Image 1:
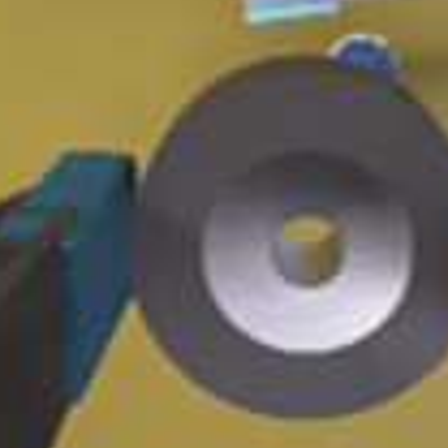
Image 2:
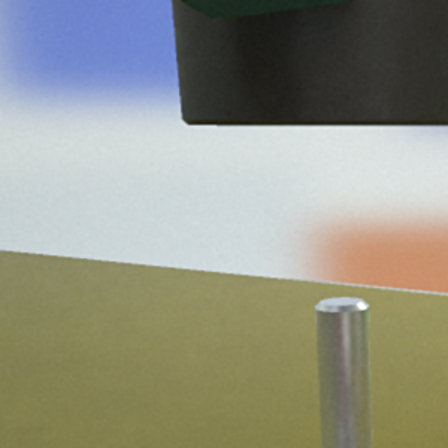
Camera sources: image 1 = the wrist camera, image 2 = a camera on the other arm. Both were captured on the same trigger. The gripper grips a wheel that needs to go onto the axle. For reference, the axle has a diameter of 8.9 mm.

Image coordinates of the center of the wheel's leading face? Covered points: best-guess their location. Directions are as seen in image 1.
[304, 212]
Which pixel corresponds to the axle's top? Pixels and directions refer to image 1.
[360, 153]
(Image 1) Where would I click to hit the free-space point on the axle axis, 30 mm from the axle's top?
[359, 200]
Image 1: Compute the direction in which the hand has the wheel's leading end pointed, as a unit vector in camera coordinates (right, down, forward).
[0.00, -0.14, 0.99]
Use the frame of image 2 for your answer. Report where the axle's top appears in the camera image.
[341, 301]
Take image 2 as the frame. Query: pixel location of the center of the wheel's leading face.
[329, 124]
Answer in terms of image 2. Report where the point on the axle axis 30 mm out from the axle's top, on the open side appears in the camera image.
[334, 106]
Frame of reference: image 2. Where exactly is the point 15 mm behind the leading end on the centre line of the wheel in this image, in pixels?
[327, 23]
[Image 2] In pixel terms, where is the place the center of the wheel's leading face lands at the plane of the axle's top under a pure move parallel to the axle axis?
[336, 292]
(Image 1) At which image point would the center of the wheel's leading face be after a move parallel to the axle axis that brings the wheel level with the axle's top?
[312, 167]
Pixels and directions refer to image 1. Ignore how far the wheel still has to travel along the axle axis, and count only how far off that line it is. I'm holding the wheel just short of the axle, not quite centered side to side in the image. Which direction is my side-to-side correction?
Rightward.
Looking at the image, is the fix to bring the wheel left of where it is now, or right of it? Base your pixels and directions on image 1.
The fix is to bring it right.
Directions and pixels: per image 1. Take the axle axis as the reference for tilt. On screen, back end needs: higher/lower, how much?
Lower, 2°
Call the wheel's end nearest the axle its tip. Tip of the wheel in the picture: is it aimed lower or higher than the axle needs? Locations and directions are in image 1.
lower
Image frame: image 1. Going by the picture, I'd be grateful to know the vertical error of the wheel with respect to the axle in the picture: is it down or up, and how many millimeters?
Down, 2.5 mm
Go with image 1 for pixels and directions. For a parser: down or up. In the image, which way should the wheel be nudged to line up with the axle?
up
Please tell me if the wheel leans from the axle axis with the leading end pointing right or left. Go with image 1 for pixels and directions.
left
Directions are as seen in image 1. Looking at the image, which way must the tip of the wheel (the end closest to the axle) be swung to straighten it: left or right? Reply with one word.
right
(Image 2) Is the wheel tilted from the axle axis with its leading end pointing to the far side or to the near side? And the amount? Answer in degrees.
far side, 4 degrees
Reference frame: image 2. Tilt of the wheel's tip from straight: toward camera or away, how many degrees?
Away, 4°
